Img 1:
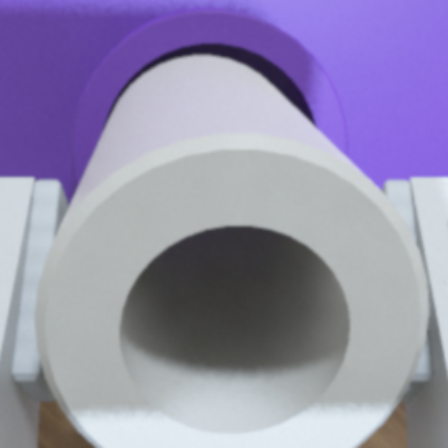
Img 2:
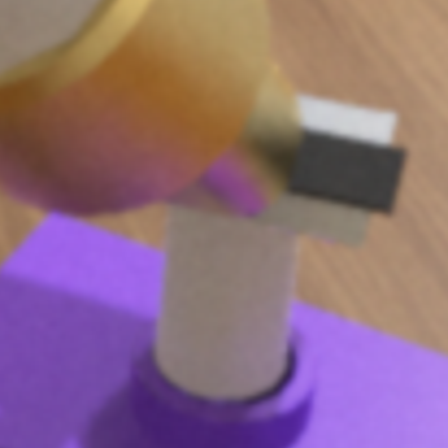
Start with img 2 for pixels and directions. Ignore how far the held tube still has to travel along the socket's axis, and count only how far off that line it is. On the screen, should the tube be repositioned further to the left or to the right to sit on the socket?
It should be repositioned further to the right.

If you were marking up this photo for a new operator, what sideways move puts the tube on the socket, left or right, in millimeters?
Right, 1 mm
